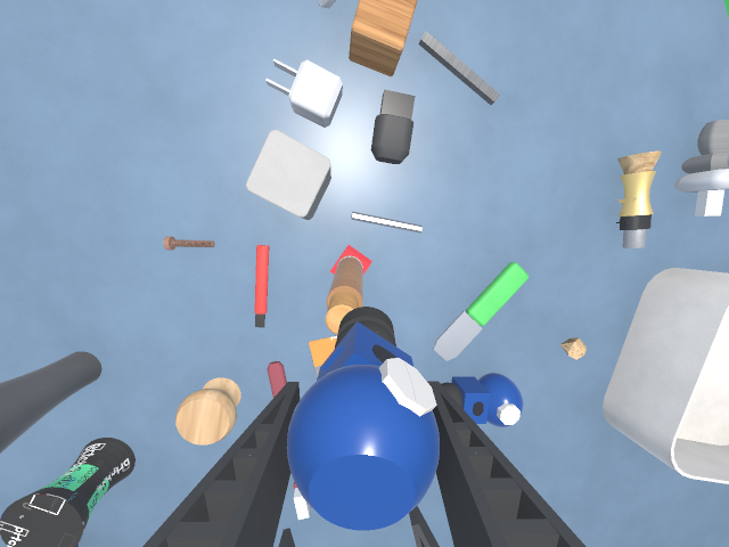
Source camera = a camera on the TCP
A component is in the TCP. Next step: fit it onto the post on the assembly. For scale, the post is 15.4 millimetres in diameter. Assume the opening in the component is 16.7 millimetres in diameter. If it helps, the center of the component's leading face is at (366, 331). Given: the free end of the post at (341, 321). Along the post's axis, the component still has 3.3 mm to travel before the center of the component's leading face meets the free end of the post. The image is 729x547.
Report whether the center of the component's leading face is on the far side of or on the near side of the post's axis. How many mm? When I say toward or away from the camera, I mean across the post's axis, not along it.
3 mm to the far side
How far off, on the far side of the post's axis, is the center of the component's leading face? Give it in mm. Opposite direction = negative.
3
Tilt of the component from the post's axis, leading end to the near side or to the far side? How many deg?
2° to the near side
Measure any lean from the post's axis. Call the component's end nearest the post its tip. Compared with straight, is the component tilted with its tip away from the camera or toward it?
It's tilted with its tip toward the camera.
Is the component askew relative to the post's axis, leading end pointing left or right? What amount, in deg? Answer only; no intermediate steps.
1° right
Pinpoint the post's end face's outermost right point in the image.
(356, 322)
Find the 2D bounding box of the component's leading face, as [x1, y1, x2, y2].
[338, 306, 393, 354]
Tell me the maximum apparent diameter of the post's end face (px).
29
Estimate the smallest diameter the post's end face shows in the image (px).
26
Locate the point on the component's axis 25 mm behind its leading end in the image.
(365, 365)
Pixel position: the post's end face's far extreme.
(341, 334)
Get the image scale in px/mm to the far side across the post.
2.0
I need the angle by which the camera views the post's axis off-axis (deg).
26
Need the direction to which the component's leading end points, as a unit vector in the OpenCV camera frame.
[0.02, -0.31, 0.95]
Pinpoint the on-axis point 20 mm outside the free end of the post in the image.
(338, 343)
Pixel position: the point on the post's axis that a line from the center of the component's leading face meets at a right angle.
(341, 324)
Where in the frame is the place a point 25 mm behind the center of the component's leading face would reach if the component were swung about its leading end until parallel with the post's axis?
(367, 363)
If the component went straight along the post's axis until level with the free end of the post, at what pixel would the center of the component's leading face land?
(366, 327)
